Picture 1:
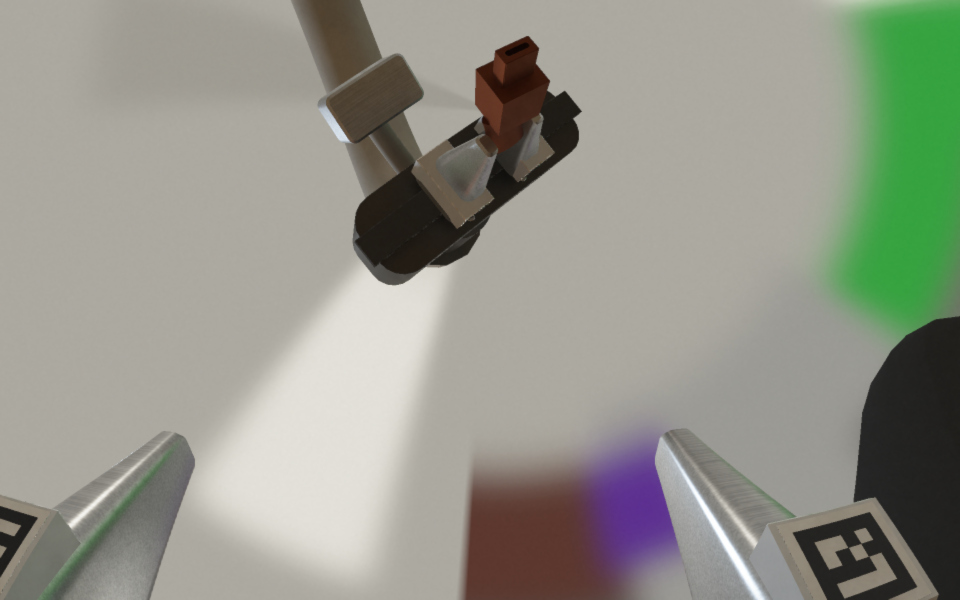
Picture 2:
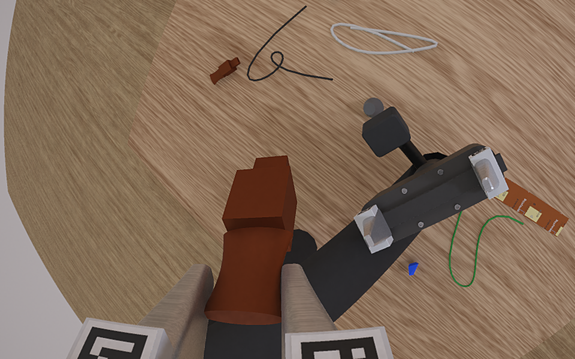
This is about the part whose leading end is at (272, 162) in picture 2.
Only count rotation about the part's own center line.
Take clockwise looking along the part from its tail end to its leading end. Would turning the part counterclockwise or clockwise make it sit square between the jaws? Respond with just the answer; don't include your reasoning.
clockwise
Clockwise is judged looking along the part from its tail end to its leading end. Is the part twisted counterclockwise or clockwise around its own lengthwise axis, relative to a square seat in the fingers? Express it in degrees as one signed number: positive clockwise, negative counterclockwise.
-9
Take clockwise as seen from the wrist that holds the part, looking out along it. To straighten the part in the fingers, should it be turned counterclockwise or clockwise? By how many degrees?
clockwise, 9°
